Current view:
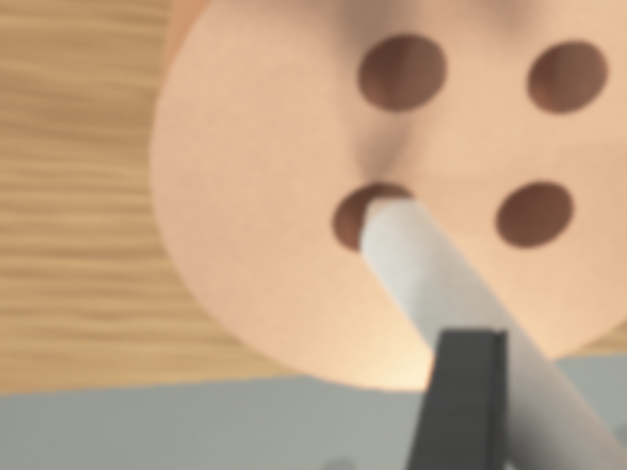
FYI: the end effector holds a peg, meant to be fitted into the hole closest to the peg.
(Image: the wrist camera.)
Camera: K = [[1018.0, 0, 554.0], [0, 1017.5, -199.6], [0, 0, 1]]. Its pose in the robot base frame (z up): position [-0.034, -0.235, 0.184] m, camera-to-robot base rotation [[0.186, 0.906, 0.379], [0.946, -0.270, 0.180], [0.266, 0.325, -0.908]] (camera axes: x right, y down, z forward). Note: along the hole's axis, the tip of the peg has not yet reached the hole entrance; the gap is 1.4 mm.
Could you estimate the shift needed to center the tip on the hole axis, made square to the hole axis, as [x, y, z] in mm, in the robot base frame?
[2.8, -0.5, 0.0]
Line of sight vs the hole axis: 41°
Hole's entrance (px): [376, 218]
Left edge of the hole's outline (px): [331, 229]
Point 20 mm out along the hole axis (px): [397, 359]
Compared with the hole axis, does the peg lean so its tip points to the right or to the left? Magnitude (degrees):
Left, 20°
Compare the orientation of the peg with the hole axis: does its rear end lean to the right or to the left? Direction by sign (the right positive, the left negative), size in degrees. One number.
20
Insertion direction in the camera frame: [-0.27, -0.32, 0.91]
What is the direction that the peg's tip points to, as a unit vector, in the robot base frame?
[-0.08, -0.33, -0.94]
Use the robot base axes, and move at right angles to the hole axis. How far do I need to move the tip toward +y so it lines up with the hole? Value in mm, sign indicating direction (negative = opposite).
-0.5
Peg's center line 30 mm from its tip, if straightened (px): [411, 440]
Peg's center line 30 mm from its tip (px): [520, 397]
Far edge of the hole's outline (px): [381, 252]
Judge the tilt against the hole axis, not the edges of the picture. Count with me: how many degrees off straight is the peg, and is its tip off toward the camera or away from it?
2 degrees, toward the camera.
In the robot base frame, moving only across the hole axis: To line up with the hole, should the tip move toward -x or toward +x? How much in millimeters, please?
+x, 2.8 mm
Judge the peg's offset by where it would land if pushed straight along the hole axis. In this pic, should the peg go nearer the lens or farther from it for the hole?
Farther
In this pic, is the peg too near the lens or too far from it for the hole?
Too near
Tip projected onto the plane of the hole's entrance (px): [374, 198]
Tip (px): [375, 206]
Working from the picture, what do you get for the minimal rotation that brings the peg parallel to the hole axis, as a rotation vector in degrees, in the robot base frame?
[20, -4, 0]
